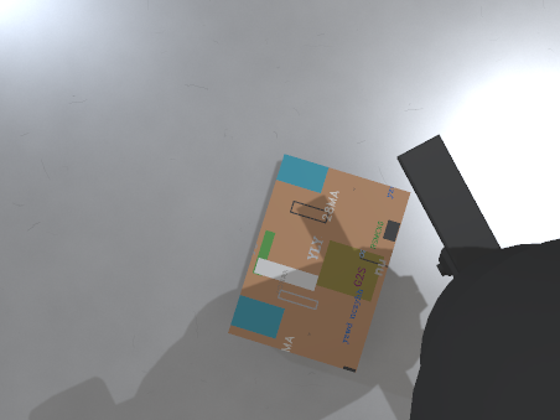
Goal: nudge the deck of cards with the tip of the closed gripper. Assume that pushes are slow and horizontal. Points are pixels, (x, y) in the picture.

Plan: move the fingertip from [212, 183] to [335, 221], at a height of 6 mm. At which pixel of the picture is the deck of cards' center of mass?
[322, 260]

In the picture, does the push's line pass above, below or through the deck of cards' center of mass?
Above it

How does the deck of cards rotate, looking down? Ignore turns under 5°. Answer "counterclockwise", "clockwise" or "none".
clockwise
